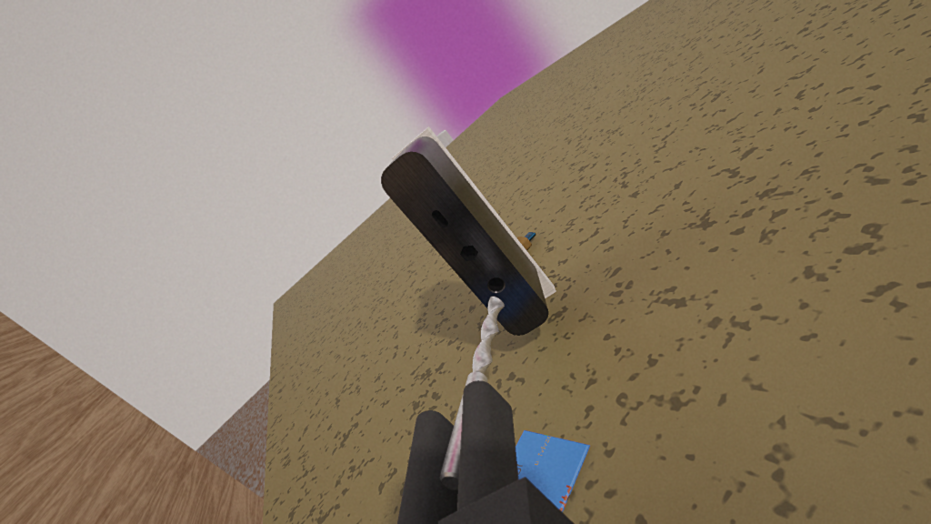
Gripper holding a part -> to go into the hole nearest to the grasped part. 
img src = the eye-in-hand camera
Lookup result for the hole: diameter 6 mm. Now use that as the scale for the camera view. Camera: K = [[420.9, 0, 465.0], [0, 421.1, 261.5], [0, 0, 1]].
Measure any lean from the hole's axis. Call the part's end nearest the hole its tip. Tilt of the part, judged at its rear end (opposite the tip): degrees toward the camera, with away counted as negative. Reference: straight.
-3.4°

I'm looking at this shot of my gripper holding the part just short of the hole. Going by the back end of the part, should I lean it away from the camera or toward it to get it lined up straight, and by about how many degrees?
Toward the camera, 3.4°

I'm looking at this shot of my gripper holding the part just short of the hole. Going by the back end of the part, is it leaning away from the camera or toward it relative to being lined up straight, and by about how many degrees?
Away from the camera, 3.4°

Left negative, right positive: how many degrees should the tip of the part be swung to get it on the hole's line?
-10.3°

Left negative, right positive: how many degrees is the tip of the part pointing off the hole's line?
10.3°
